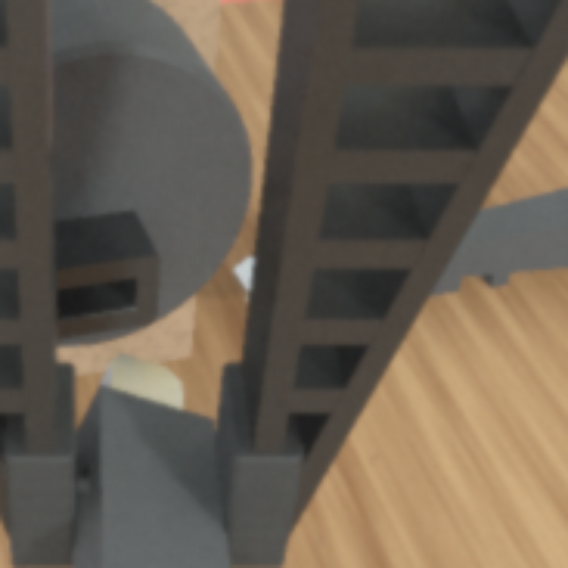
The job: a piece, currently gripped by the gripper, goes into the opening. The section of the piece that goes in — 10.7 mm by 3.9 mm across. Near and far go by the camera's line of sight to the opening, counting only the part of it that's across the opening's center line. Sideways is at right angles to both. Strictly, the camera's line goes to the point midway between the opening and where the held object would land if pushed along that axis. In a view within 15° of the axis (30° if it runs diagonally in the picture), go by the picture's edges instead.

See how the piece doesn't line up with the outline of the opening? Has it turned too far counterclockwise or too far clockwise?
clockwise
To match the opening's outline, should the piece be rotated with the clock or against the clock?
against
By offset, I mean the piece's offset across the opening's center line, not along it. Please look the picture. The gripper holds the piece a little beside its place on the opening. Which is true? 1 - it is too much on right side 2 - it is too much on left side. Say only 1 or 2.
1
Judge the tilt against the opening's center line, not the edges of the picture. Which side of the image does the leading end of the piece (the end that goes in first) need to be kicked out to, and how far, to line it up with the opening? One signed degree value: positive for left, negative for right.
13.4°
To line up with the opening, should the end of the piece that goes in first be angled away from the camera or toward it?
toward
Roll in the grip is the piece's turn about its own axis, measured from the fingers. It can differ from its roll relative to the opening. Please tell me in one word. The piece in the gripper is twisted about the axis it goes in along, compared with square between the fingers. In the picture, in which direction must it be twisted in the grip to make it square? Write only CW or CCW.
CCW
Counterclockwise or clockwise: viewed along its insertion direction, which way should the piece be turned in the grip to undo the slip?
It should be turned counterclockwise in the grip.
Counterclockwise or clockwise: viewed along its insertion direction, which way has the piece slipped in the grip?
It has slipped clockwise in the grip.
